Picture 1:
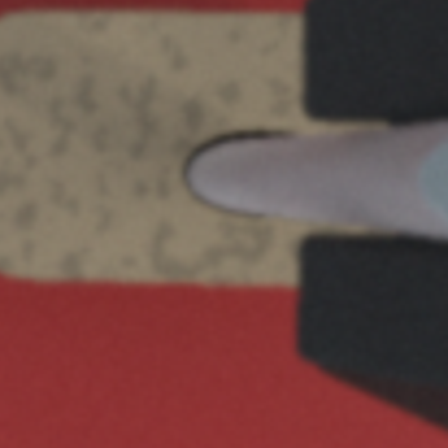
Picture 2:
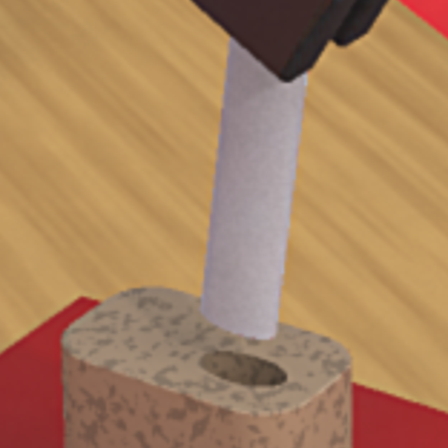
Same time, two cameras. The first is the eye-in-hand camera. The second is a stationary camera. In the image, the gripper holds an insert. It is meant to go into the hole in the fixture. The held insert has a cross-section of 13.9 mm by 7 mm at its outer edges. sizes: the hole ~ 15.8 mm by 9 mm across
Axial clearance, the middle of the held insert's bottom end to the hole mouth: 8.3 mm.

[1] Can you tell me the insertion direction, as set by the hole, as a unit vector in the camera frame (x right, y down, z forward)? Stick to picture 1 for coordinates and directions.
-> [0.08, -0.03, 1.00]
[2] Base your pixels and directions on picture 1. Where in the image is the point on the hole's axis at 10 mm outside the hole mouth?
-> (268,176)
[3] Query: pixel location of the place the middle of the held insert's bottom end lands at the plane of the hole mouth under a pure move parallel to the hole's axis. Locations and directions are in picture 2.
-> (238,367)
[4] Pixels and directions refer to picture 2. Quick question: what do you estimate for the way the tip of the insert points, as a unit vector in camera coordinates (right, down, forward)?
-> [-0.06, 0.84, 0.55]
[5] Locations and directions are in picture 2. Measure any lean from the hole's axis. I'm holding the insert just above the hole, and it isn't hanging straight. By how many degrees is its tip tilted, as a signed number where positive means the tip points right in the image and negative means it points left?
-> -6.2°
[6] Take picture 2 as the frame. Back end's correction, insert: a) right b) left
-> b
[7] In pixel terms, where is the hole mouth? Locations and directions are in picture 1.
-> (261,173)
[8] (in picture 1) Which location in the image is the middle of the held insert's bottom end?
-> (258,176)
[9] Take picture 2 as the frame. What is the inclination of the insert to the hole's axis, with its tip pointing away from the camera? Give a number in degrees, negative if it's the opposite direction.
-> 2.2
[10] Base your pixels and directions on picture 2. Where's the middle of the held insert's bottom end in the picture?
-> (237,323)
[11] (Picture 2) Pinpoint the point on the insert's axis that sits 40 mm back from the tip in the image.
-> (263,103)
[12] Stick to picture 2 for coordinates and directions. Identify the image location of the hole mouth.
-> (243,369)
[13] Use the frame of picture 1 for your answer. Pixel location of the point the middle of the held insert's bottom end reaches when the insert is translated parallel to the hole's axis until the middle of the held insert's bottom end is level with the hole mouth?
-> (252,173)
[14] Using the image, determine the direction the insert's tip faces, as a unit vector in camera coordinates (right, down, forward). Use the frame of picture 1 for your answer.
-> [-0.03, -0.01, 1.00]
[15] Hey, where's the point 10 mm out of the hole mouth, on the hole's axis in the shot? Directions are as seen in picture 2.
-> (242,315)
